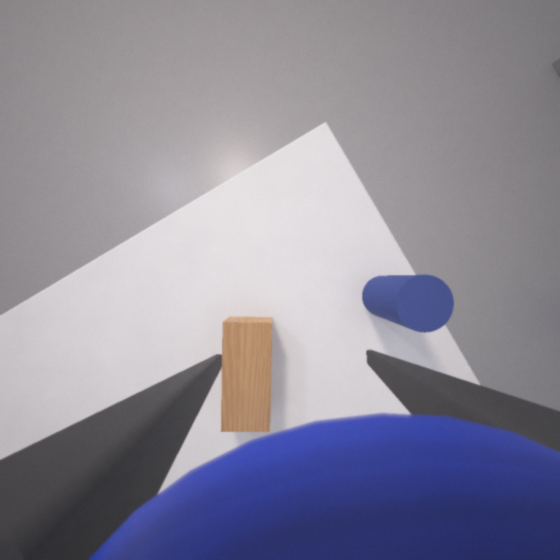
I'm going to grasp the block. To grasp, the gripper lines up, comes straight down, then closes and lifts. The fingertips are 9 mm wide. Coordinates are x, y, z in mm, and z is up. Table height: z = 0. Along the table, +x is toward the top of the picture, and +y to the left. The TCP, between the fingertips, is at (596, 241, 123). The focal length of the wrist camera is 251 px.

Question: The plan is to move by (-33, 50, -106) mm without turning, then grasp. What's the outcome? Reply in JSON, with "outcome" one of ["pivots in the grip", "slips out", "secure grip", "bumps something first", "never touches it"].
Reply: {"outcome": "secure grip"}
